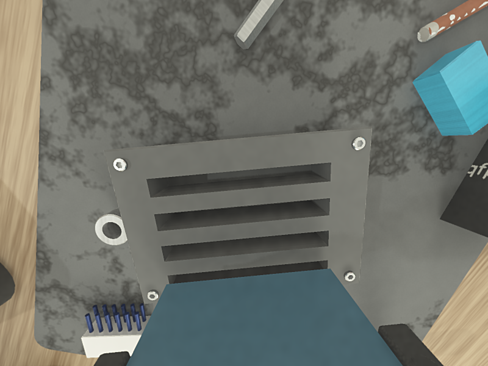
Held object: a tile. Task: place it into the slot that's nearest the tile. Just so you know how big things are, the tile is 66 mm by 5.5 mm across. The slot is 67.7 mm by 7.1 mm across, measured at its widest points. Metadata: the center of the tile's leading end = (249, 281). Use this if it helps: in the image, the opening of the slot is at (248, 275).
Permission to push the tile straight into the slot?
Yes. It's lined up and straight, so guide it straight in.
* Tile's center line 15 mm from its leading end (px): (252, 316)
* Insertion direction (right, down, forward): [-0.03, -0.24, 0.97]
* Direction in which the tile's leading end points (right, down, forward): [-0.03, -0.24, 0.97]
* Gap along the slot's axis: 3.5 mm
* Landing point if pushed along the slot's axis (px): (248, 275)
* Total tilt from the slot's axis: 0°
